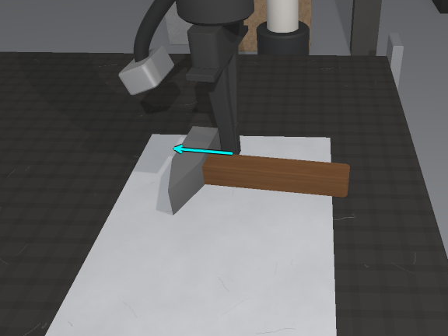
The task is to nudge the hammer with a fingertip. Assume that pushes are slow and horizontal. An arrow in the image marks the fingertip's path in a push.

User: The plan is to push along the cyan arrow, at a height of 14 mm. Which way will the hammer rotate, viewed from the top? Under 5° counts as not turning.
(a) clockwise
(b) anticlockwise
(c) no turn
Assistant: b
